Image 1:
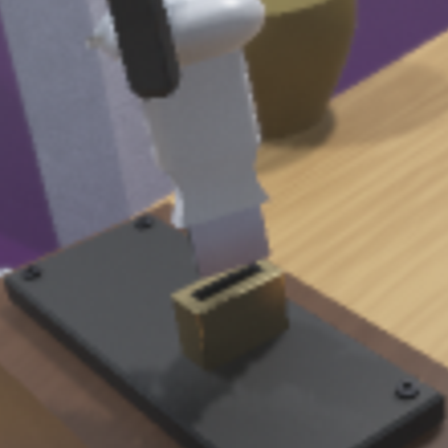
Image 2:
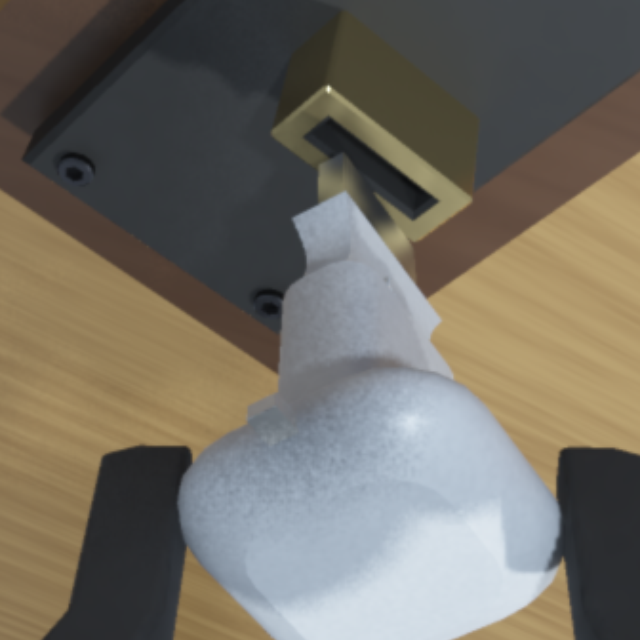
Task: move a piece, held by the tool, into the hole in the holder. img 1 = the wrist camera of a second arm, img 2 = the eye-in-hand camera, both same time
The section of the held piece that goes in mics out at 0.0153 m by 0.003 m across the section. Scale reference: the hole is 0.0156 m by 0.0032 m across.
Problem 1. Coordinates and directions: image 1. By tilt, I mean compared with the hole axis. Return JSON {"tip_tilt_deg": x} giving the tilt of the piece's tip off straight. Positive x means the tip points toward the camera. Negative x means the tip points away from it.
{"tip_tilt_deg": 9}
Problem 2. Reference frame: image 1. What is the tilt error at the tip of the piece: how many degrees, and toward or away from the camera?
9° toward the camera
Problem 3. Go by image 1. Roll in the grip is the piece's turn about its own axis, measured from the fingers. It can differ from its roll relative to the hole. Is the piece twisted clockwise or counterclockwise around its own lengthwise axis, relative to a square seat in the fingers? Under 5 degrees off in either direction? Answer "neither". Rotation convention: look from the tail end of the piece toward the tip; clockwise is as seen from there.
counterclockwise
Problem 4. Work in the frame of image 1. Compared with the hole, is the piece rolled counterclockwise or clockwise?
clockwise
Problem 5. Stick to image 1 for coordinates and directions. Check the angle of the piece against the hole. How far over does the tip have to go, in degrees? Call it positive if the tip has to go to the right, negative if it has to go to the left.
-5°
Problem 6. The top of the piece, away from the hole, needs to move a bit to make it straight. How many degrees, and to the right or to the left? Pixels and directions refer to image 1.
5° to the right
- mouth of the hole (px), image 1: [227, 281]
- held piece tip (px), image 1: [234, 266]
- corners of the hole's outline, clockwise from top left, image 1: [192, 293], [252, 264], [262, 269], [202, 300]
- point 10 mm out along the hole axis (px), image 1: [222, 239]
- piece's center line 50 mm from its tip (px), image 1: [175, 12]
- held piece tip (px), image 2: [367, 205]
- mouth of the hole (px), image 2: [372, 169]
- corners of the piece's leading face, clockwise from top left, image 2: [321, 163], [343, 151], [411, 245], [390, 255]
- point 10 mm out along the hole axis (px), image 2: [361, 229]
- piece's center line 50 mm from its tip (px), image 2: [374, 546]
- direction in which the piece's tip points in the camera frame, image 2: [-0.03, -0.56, 0.83]
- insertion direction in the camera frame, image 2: [0.10, -0.65, 0.75]
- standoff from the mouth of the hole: 3.9 mm
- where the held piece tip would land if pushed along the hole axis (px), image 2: [371, 182]
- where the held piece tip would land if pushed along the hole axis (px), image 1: [236, 282]
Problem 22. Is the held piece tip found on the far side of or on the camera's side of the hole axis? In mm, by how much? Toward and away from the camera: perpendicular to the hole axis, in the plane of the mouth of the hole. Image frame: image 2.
far side, 1.9 mm
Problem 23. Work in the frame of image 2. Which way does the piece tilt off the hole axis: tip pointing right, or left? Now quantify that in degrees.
left, 6 degrees
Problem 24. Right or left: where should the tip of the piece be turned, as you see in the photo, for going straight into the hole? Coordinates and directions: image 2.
right
